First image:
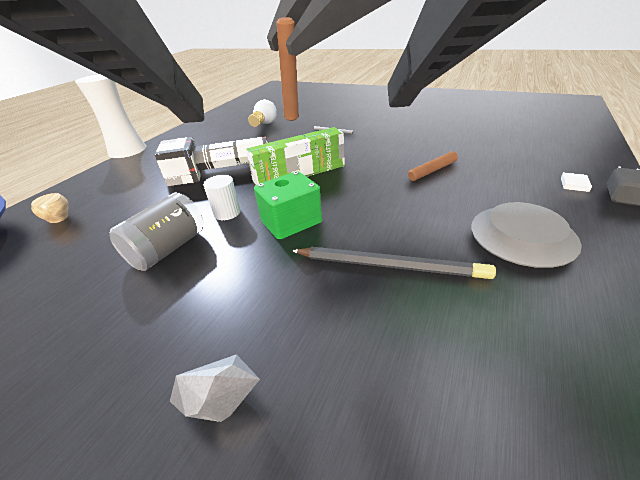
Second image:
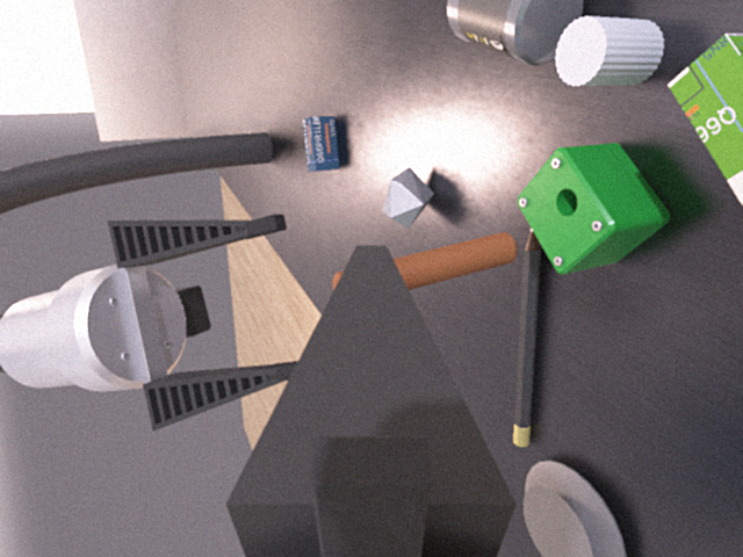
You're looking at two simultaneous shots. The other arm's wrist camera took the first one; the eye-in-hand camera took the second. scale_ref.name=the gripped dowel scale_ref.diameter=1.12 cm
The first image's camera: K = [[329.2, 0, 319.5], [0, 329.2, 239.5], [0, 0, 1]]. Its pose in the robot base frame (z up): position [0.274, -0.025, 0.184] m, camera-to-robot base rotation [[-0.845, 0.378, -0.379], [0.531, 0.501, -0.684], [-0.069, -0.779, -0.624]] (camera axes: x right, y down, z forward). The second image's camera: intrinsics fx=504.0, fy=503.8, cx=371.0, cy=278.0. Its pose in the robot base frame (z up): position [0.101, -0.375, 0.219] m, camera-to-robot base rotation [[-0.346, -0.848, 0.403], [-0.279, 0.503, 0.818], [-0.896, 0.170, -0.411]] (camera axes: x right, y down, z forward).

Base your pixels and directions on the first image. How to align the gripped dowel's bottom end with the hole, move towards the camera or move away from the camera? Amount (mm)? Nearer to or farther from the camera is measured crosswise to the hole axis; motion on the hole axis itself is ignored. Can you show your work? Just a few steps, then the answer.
The first image: tip at (291, 118), hole at (281, 183)
The second image: tip at (510, 246), hole at (566, 202)
Let g be the gap along the axis, d the offset away from the first image's camera, and s the offset to the right in the first image
s ≈ 14.4 mm
In the first image it looks 46.3 mm out along the axis: 0.88 g + 0.47 d - 0.01 s = 46.3
In the second image it looks 19.5 mm out along the axis: 0.69 g - 0.72 d - 0.1 s = 19.5
Solving: g = 45.2 mm, d = 14.2 mm
Answer: Towards, 14.2 mm
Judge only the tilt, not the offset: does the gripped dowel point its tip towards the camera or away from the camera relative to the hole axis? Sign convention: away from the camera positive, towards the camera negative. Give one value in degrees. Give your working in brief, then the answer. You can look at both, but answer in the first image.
If it were straight, the gripped dowel would be seen about 72° from end-on
It's seen about 64° from end-on
Its back end leans 72 - 64 = 8° towards the camera, so its tip points away from the camera
Answer: 8
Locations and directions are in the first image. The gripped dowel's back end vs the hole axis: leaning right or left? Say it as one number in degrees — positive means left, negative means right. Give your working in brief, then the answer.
Tip at (291, 118)
50 mm back along its center line: (286, 43)
If it were straight, that would be at (282, 41)
The difference has a component of 4.0 px right
At about 1.54 px/mm, that's 4.0 / 1.54 = 2.6 mm
Its back end leans asin(2.6 / 50) = 3° that way, so its tip points left
Answer: -3
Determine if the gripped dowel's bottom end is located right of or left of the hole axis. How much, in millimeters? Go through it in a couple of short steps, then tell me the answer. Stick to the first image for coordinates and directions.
Tip at (291, 118), hole at (281, 183)
Gap along the axis ≈ 45.1 mm
Pushed straight in, it lands at (298, 172)
Its miss has a component of 17.6 px right
Scale that way ≈ 1.22 px/mm
Offset = 17.6 / 1.22 = 14.4 mm
Answer: Right, 14.4 mm
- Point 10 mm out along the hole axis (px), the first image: (280, 171)
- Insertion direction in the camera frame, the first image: [0.07, 0.78, 0.62]
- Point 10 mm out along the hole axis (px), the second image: (548, 205)
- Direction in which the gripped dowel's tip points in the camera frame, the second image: [0.93, -0.23, 0.29]
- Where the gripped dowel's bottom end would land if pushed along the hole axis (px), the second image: (602, 229)
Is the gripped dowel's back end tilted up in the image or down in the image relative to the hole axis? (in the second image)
Down
